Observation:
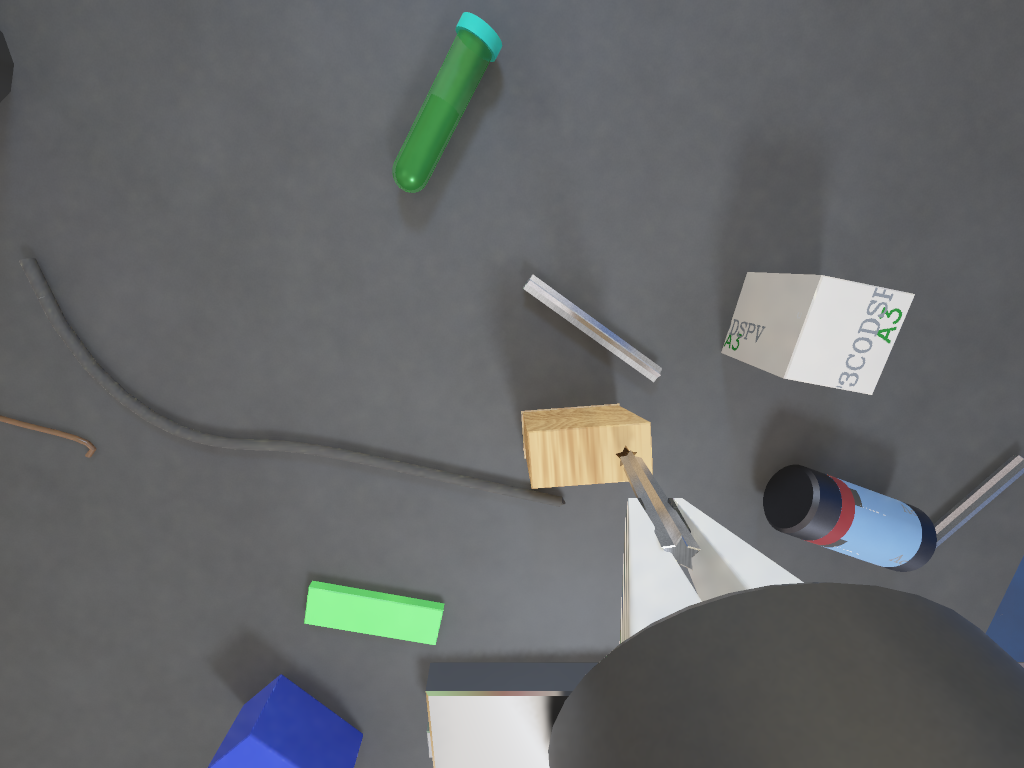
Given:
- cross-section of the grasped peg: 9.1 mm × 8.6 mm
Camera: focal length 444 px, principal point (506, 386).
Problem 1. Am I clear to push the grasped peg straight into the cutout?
No. Swing the grasped peg's tail end 8.0° right, pivoting on its leading end. Roll it 4.4° counterclockwise, as seen from its tail end. Shift the grasped peg 0.6 mm left and 0.6 mm up in the image. Then slide it straight in.
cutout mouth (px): (626, 456)
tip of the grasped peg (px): (630, 460)
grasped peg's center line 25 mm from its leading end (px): (639, 477)
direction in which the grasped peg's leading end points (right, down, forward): [0.14, -0.09, 0.99]
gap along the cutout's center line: 4.1 mm
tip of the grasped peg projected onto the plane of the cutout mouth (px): (627, 458)
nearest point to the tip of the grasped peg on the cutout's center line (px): (628, 459)
